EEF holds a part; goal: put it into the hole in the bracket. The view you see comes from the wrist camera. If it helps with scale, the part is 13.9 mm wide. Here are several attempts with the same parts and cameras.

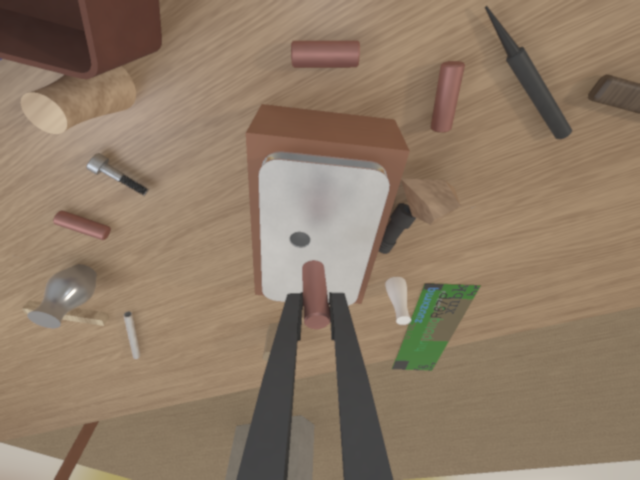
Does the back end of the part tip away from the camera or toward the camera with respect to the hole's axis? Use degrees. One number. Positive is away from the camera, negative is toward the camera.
-2

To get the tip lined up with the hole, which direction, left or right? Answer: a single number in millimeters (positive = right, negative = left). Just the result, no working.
-10

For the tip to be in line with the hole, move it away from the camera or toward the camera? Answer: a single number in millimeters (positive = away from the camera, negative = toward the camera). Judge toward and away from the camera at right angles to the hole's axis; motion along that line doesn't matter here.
0
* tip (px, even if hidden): [313, 267]
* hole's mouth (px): [299, 239]
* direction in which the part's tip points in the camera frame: [-0.07, -0.64, 0.77]

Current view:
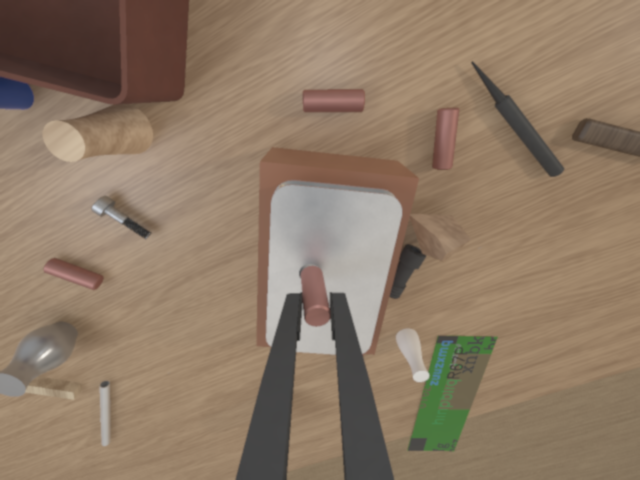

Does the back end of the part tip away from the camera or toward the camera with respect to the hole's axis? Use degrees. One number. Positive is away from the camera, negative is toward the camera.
0

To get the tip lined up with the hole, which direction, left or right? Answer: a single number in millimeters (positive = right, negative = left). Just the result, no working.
-1

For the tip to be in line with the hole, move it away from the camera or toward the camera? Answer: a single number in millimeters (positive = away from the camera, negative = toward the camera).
+2
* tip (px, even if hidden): [311, 274]
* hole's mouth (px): [310, 273]
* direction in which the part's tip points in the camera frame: [-0.10, -0.44, 0.89]

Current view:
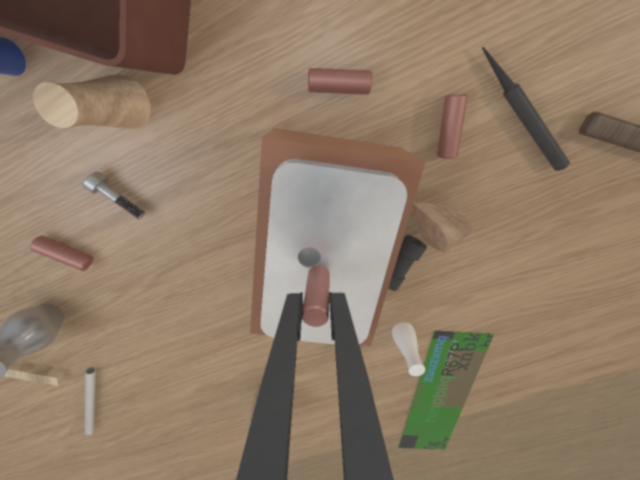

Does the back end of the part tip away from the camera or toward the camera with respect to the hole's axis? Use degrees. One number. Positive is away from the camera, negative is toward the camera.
+1

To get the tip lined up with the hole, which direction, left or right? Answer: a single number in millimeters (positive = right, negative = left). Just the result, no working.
-6

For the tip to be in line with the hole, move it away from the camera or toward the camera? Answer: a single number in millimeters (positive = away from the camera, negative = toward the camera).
-10
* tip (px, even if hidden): [319, 273]
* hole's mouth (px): [309, 257]
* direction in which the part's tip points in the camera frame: [0.05, -0.45, 0.89]

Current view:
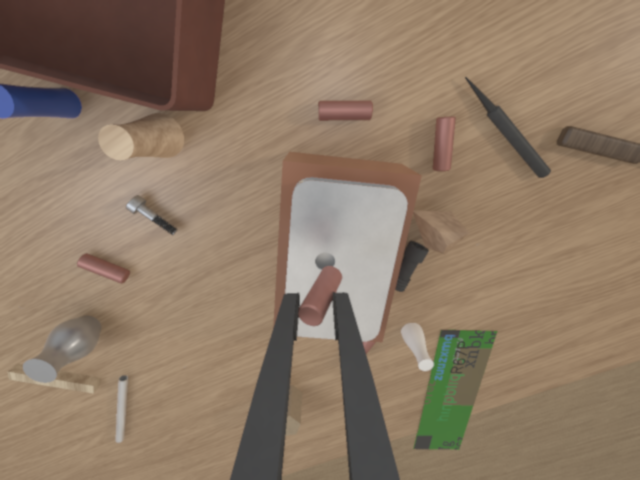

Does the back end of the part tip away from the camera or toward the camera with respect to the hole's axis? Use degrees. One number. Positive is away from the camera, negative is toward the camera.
+3

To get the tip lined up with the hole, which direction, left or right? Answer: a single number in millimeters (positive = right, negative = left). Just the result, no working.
-4

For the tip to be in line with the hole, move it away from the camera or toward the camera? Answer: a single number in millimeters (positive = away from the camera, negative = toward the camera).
+4
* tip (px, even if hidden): [331, 274]
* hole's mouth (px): [325, 261]
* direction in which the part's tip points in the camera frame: [0.32, -0.43, 0.84]
